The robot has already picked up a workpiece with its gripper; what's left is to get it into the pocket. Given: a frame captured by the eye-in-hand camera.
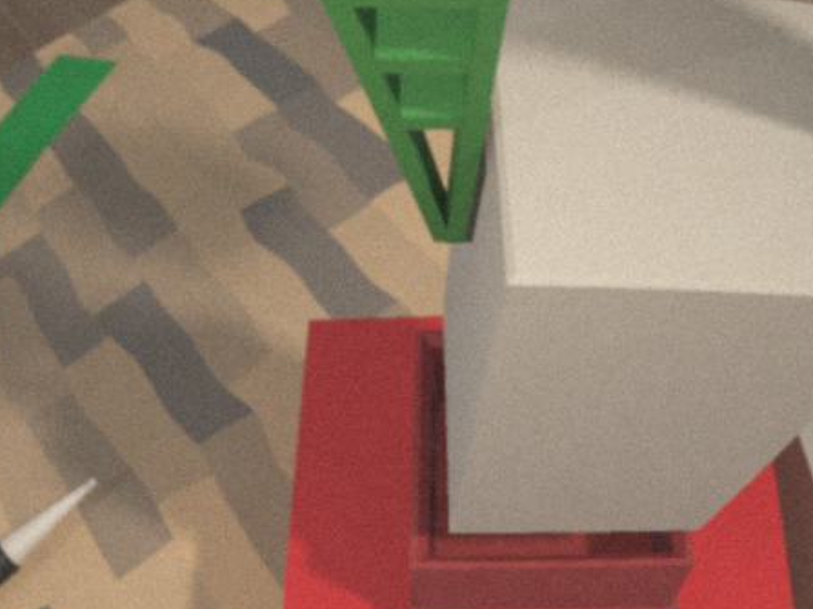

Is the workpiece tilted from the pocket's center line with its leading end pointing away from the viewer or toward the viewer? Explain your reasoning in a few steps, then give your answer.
If it were straight, the workpiece would be seen about 30° from end-on
It's seen about 26° from end-on
Its top leans 30 - 26 = 4° toward the viewer, so its leading end points away from the viewer
=> Away
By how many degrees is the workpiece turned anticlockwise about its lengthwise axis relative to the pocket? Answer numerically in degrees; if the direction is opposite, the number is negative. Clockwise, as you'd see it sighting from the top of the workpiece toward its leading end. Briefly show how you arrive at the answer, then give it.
Across its leading end, its midline runs from [450, 415] to [679, 416]
Matched to the pocket, that would run from [450, 411] to [679, 419]
So it's rolled about 2° anticlockwise
=> 2
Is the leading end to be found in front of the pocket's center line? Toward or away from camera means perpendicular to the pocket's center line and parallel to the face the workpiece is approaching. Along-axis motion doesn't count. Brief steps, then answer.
Leading end at [567, 415], pocket at [548, 439]
Gap along the axis ≈ 12.0 mm
Pushed straight in, it lands at [563, 444]
Its miss has a component of 2.9 px toward the viewer
Scale that way ≈ 4.35 px/mm
Offset = 2.9 / 4.35 = 0.7 mm
=> Yes
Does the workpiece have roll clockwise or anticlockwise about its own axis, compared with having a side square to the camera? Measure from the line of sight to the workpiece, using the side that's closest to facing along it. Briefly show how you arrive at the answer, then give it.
Across its leading end, its midline runs from [450, 415] to [679, 416]
Square to the camera, that would run from [461, 367] to [673, 464]
So it's rolled about 27° anticlockwise
=> Anticlockwise
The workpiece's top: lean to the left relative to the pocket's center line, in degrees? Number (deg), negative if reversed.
-7
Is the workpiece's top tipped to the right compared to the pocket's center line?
Yes
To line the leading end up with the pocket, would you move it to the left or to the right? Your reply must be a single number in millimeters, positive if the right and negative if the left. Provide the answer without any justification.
-3.3
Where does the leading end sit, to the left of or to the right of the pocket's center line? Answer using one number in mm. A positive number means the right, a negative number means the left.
3.3
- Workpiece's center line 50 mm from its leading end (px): [629, 275]
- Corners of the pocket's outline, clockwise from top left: [431, 342], [652, 339], [675, 548], [427, 552]
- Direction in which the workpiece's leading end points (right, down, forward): [0.00, 0.36, 0.93]
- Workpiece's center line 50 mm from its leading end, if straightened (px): [589, 247]
